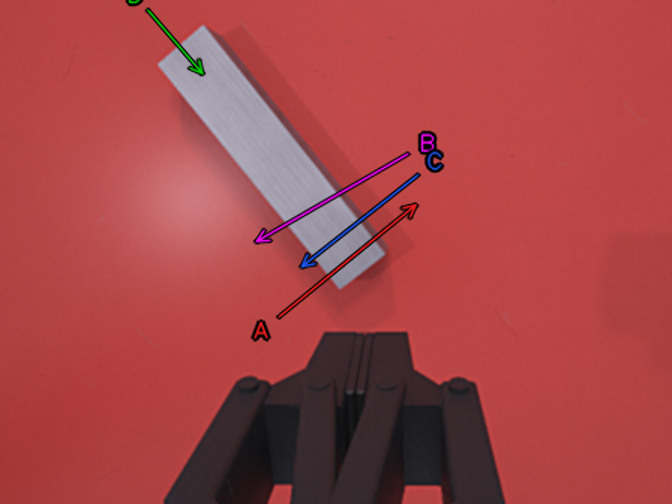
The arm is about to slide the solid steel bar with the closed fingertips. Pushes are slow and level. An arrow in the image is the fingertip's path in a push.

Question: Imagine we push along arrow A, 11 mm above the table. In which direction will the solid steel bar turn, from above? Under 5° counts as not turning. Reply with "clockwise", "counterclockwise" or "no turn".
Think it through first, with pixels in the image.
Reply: The push goes from [278, 317] to [415, 205].
In the image, it goes mostly right.
The center of mass is at [280, 160].
The push's line passes below the center of mass.
Pushing right, below the center of mass, turns it counterclockwise.
Answer: counterclockwise
